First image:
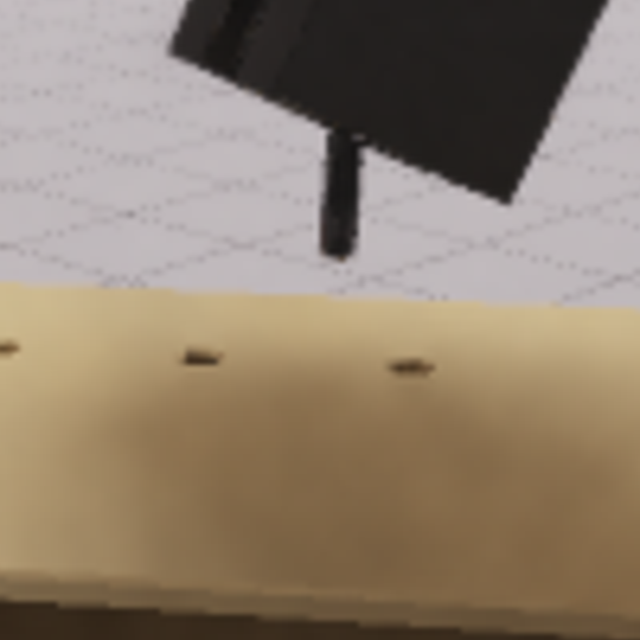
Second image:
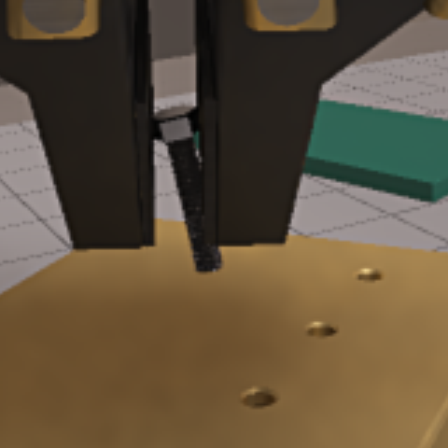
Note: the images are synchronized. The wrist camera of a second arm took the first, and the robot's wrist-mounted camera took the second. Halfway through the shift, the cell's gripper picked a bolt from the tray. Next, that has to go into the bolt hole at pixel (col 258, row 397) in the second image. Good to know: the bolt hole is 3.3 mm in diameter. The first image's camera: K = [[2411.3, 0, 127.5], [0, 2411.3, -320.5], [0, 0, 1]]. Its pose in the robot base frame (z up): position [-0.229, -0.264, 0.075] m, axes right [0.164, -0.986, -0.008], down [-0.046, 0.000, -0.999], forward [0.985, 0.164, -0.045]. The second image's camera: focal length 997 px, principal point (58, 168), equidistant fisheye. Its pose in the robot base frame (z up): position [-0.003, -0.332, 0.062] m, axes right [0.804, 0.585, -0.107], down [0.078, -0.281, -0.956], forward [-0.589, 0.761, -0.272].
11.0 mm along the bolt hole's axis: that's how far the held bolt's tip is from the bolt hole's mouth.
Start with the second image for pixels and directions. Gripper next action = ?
Swing the bolt's top 9° to the right, pivoting on its lower end. Move the bolt 4.4 mm to the right and 8.0 mm toward the viewer. Then slide it straight in.
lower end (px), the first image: (336, 253)
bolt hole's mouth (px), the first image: (409, 366)
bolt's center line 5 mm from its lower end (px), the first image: (341, 191)
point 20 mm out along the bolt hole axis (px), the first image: (408, 114)
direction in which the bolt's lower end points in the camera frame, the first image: [-0.06, 0.98, 0.18]
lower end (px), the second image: (209, 267)
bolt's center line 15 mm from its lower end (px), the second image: (177, 129)
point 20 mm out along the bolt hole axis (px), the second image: (251, 207)
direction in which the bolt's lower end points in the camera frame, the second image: [0.26, 0.93, 0.26]
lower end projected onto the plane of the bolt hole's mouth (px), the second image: (214, 362)
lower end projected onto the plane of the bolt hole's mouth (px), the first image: (337, 396)
